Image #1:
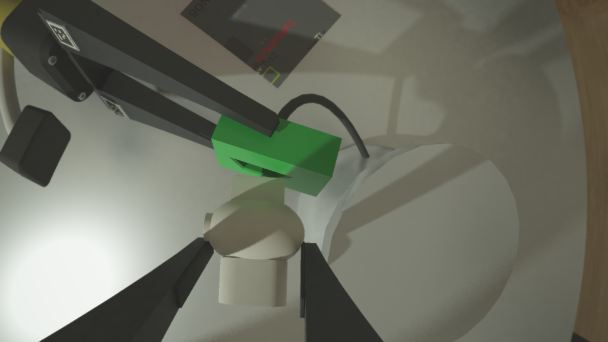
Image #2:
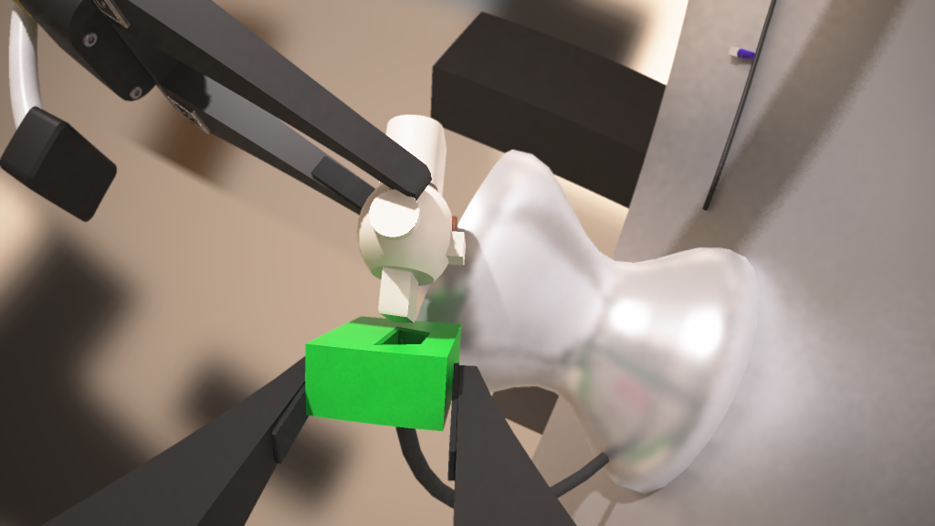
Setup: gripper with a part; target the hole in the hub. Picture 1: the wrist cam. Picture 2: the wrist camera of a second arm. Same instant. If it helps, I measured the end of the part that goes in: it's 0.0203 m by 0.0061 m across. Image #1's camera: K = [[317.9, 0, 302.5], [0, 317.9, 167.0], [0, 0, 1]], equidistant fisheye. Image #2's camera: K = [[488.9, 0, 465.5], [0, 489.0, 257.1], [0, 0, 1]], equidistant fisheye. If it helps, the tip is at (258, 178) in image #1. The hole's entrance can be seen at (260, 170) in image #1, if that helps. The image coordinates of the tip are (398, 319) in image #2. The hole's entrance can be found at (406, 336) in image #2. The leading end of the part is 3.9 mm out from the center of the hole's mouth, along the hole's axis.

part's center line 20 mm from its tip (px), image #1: (255, 229)
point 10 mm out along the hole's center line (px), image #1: (252, 193)
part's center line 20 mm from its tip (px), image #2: (406, 239)
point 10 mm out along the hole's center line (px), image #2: (408, 295)
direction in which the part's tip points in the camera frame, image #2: [-0.07, 0.97, -0.23]
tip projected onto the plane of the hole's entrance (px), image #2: (398, 335)
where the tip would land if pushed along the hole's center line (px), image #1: (262, 169)
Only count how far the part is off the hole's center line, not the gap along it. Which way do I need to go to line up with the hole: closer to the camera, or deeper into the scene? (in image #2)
Closer to the camera.
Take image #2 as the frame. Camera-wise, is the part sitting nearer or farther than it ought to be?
farther
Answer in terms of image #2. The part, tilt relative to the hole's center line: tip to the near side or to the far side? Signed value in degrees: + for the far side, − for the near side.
-14
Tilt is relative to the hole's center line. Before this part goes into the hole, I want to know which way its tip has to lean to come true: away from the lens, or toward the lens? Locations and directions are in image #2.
Away from the lens
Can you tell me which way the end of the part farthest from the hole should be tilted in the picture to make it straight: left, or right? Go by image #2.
Left
